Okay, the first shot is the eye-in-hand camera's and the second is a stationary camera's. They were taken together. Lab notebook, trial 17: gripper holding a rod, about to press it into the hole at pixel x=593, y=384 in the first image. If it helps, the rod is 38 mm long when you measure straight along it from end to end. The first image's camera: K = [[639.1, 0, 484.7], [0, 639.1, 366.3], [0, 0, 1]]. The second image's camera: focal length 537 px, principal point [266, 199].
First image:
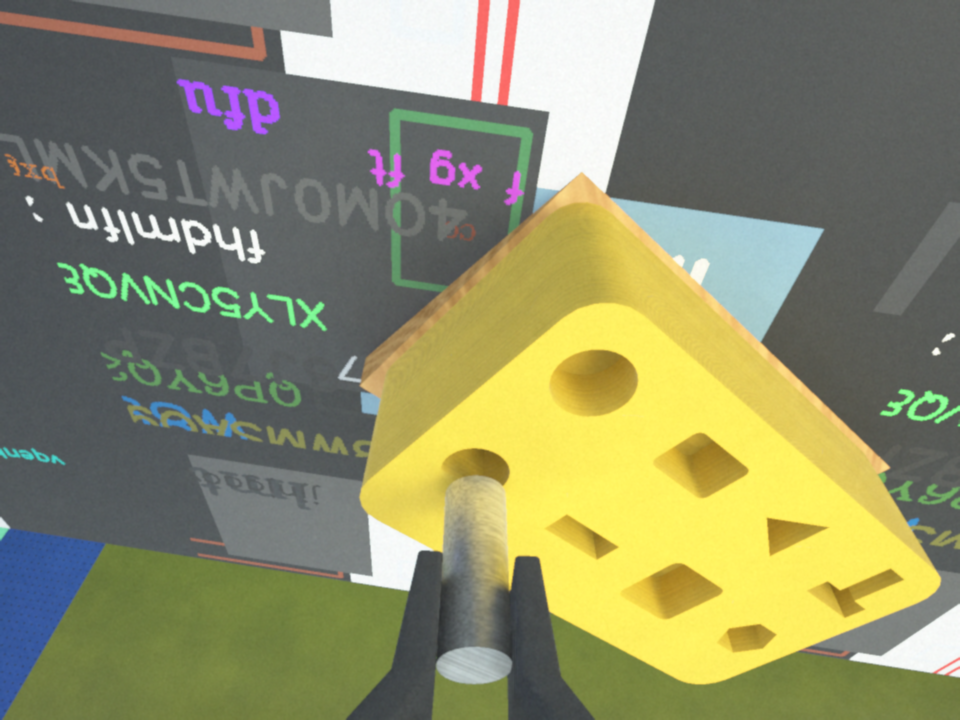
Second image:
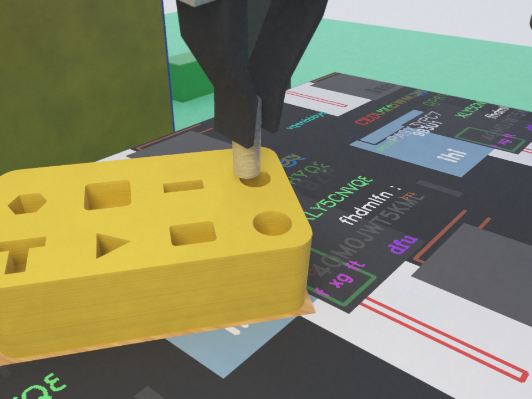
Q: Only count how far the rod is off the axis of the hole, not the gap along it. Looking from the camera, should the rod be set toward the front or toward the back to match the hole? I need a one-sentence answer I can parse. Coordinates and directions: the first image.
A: It should be set toward the front.
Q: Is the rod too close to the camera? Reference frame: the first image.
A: No.
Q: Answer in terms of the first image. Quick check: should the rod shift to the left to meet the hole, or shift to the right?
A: It should shift to the right.
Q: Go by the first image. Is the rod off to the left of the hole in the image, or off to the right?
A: It's off to the left.
